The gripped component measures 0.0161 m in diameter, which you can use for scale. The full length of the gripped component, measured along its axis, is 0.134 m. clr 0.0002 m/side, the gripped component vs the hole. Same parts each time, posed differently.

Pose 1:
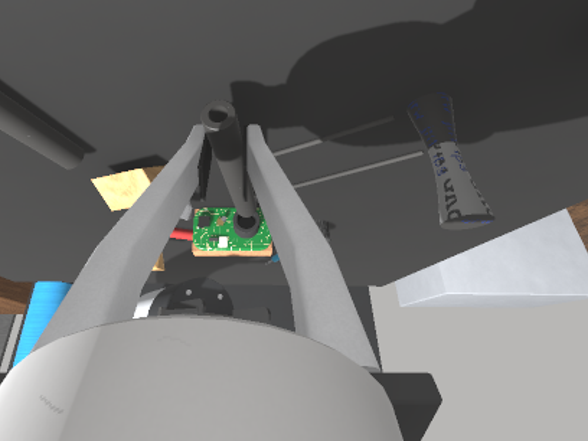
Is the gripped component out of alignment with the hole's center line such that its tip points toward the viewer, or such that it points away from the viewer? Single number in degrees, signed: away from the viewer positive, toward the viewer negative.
3
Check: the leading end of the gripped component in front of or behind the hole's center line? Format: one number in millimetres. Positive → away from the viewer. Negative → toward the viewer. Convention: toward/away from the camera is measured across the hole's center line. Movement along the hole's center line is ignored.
0.1
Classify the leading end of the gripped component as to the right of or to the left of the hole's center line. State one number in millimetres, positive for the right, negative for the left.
0.1

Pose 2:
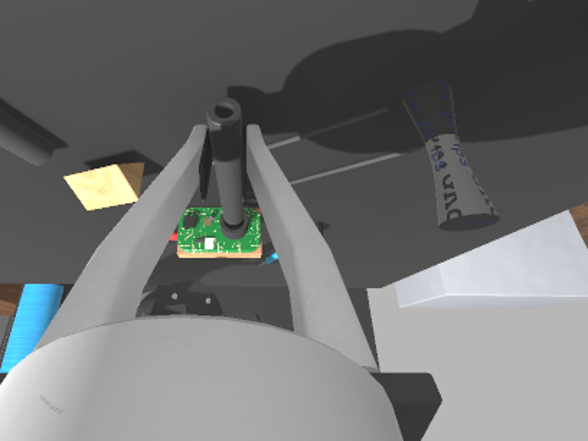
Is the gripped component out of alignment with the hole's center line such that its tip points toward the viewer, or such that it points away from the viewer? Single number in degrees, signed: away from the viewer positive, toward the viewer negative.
0
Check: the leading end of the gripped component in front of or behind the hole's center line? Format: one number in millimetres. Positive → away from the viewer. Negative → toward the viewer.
0.0
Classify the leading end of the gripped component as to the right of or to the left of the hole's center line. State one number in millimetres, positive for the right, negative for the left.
0.0

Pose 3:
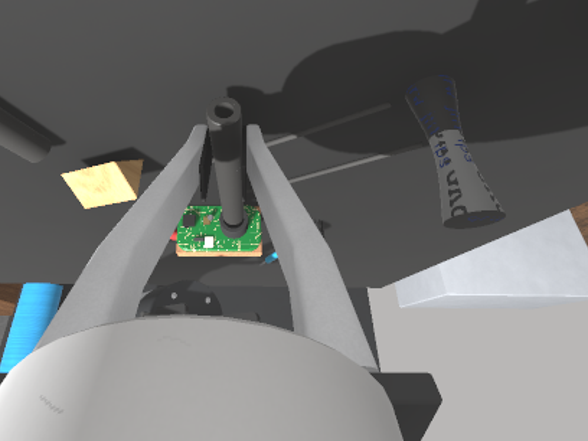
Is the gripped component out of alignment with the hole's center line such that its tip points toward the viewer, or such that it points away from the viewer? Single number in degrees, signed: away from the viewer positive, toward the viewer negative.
0
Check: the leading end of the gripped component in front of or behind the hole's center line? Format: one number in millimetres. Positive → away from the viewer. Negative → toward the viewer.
0.1

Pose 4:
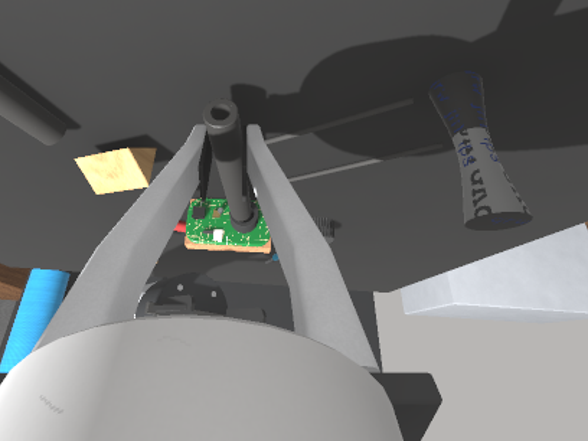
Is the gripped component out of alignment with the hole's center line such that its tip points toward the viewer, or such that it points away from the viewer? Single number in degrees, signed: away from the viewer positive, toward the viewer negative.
1
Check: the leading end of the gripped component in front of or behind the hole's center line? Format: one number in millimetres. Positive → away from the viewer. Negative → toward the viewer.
0.1
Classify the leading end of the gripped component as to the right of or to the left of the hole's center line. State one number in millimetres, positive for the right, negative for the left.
-2.4

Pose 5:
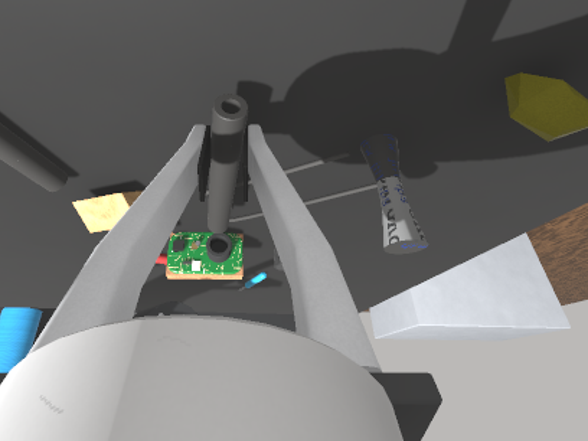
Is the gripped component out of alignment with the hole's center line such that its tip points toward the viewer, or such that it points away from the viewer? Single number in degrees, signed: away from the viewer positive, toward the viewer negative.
0
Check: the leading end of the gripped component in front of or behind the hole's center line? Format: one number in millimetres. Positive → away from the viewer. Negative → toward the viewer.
-4.2
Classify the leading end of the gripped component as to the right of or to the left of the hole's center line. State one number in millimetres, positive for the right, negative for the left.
-0.6

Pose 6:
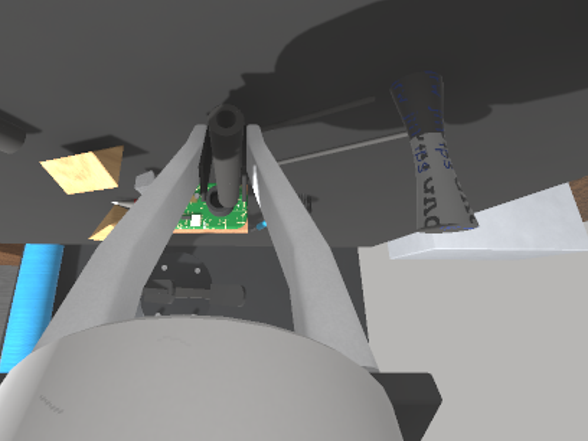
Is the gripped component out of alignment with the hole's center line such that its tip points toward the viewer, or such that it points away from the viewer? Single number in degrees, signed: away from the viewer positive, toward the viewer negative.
1
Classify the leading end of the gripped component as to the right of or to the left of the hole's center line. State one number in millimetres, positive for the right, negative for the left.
7.1

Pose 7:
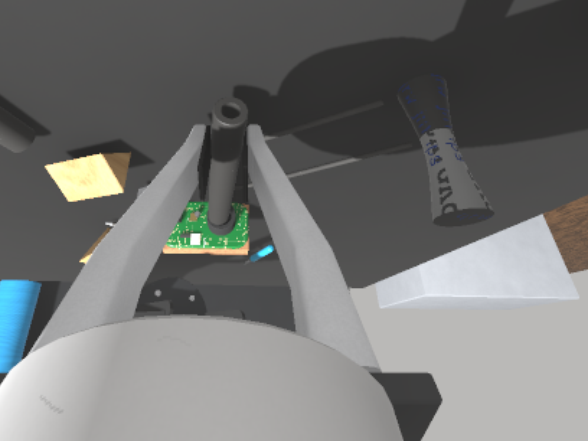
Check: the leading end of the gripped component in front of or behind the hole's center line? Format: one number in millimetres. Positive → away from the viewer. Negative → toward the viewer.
-1.1
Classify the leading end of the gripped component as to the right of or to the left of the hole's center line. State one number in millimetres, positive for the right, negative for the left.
-2.2

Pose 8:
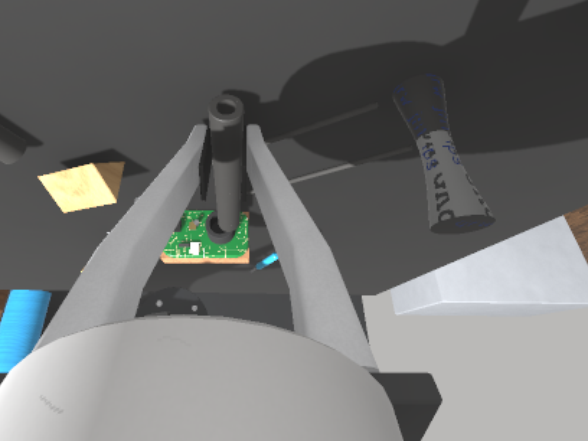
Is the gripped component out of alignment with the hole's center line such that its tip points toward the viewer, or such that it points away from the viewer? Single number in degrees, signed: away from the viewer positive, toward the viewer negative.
-2
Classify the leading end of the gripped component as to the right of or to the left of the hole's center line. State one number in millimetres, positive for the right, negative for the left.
6.7
